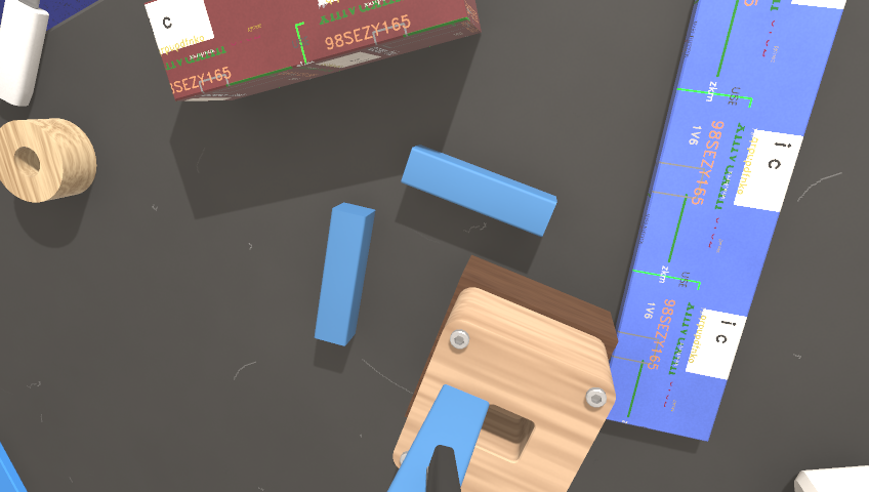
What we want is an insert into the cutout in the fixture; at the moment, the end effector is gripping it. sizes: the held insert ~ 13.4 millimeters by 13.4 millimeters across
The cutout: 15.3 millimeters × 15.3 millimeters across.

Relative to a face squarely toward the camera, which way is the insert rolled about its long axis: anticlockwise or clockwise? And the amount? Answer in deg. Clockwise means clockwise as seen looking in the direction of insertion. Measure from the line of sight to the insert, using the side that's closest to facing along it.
anticlockwise, 3°

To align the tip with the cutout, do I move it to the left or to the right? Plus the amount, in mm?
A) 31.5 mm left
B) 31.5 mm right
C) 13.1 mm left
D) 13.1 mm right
D

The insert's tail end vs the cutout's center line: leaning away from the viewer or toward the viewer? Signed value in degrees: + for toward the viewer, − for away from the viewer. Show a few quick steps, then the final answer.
Tip at (459, 412)
10 mm back along its center line: (450, 433)
If it were straight, that would be at (453, 434)
The difference has a component of 0.8 px away from the viewer
At about 3.41 px/mm, that's 0.8 / 3.41 = 0.2 mm
Its tail end leans asin(0.2 / 10) = 1° that way, so its tip points toward the viewer
Final answer: -1

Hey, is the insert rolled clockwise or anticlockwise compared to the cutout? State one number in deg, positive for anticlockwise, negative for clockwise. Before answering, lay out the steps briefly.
Across its tip, its midline runs from (436, 403) to (482, 422)
Matched to the cutout, that would run from (437, 402) to (482, 424)
So it's rolled about 4° anticlockwise
Final answer: 4

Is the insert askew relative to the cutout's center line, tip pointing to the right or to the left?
right

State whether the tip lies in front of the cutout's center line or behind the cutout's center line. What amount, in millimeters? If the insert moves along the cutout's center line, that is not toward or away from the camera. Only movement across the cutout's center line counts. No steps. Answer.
in front, 13.6 mm

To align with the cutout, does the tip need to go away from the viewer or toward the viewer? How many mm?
away, 13.6 mm

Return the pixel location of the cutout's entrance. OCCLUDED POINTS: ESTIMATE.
(502, 433)

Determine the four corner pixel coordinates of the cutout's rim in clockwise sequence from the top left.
(488, 403), (536, 424), (516, 463), (470, 443)

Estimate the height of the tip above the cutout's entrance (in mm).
16.1 mm

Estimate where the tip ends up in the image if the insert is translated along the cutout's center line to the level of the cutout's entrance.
(467, 384)

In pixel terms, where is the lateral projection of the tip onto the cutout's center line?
(498, 467)
